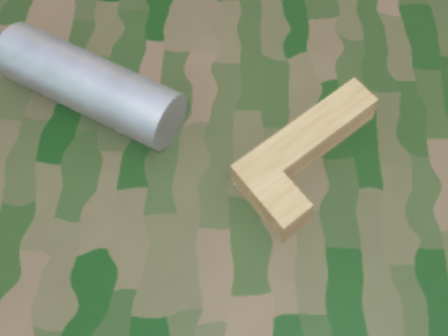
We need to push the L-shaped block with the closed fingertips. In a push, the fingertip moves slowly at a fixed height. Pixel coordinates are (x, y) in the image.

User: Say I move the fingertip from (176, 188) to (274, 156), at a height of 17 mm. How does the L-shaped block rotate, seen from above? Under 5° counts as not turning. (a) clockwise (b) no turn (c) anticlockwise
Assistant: b
